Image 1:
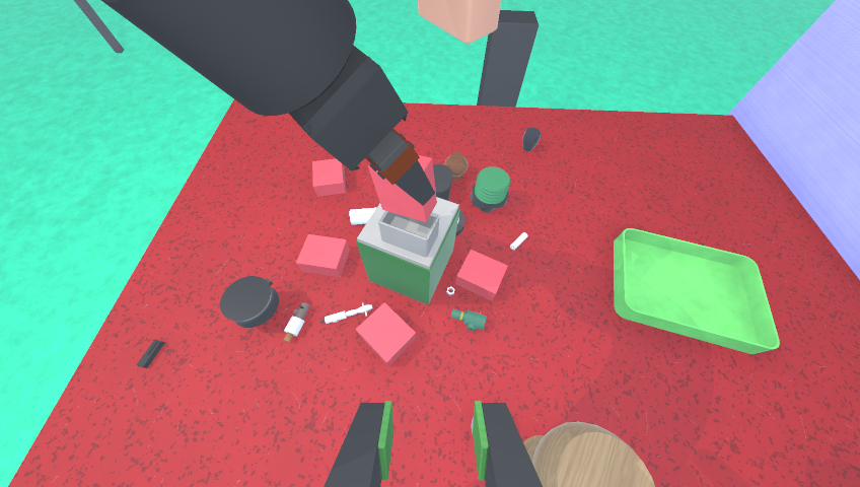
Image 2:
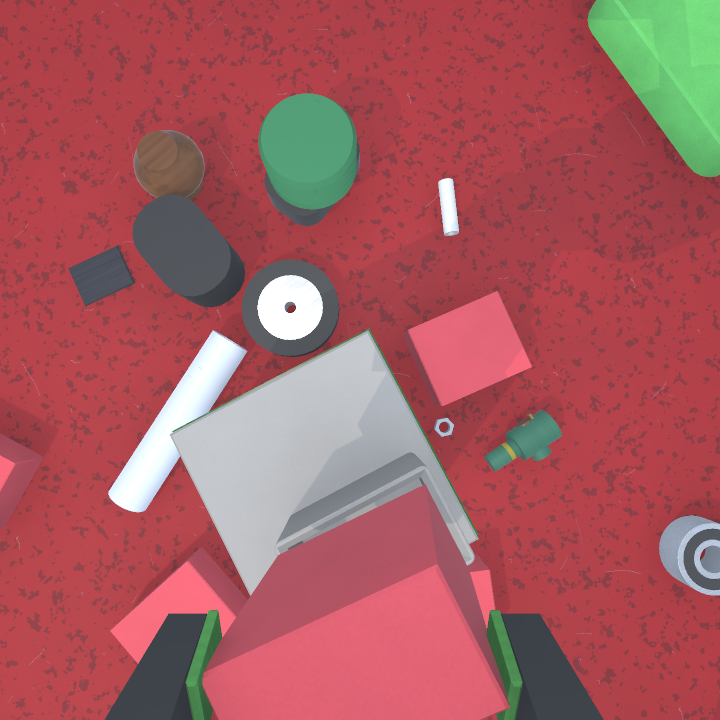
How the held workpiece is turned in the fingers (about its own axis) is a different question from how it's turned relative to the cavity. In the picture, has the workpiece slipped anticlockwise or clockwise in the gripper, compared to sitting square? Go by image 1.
anticlockwise

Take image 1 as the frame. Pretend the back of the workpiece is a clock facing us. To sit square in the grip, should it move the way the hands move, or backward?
It should move the way the hands move, 27.2°.

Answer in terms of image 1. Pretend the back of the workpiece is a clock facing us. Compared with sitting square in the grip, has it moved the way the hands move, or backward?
It has moved backward, 27.2°.

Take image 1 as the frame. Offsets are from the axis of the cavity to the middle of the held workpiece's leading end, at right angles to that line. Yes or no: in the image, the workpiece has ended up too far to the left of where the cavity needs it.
No

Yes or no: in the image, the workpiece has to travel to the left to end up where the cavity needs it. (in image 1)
Yes

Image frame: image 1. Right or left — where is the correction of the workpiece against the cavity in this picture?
Left

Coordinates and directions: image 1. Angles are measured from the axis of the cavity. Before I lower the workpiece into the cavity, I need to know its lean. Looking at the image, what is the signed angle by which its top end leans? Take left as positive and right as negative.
6.2°

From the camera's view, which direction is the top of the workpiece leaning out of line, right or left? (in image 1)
Left

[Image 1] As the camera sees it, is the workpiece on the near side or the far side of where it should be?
the far side

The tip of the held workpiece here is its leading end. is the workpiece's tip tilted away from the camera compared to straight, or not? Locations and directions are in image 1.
no

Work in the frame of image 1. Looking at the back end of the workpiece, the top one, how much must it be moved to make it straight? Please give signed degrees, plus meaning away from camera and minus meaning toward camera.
-3.2°

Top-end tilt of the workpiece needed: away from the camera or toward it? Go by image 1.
The top end needs tilting 3.2° toward the camera.
